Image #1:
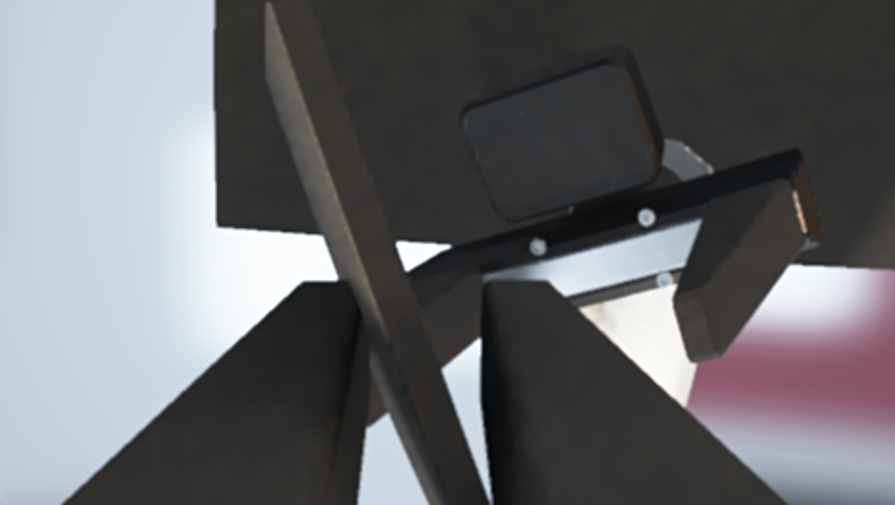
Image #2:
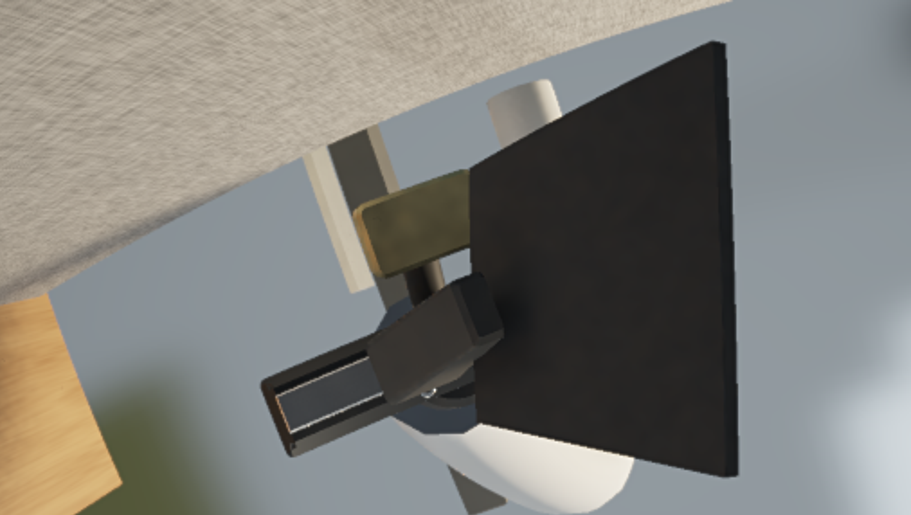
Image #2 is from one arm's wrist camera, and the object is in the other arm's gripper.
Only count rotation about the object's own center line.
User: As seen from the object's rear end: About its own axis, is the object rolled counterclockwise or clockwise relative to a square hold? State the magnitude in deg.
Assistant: counterclockwise, 19°
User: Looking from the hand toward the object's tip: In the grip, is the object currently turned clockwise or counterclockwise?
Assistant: counterclockwise
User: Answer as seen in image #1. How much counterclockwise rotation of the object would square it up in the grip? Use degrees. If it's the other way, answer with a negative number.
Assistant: -19
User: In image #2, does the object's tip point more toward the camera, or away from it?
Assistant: toward
